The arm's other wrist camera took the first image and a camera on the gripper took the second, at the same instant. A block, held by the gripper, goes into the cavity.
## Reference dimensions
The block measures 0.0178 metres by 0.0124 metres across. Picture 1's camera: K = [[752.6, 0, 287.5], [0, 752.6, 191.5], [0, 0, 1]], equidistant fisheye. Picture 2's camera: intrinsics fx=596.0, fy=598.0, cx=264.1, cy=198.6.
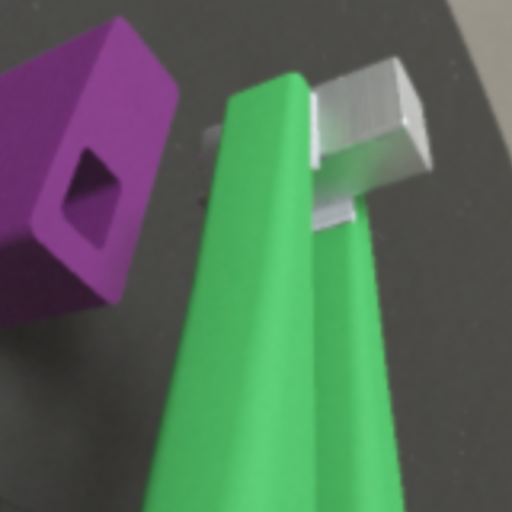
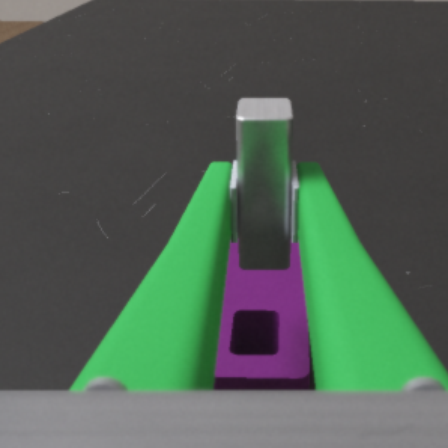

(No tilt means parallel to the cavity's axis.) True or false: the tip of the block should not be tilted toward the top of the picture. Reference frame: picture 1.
False

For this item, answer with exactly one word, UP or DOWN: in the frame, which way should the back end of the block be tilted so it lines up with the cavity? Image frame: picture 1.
DOWN

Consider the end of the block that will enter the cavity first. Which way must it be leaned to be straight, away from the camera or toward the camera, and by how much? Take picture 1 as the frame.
Away from the camera, 3.9°

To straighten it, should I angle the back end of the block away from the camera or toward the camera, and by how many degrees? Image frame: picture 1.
Toward the camera, 3.9 degrees

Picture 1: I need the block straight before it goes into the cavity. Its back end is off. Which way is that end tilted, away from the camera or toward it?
Away from the camera.

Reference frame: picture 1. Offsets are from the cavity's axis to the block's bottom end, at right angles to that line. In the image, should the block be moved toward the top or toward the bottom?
Top

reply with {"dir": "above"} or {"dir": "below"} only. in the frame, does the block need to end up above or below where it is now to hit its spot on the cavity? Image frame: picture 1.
{"dir": "above"}
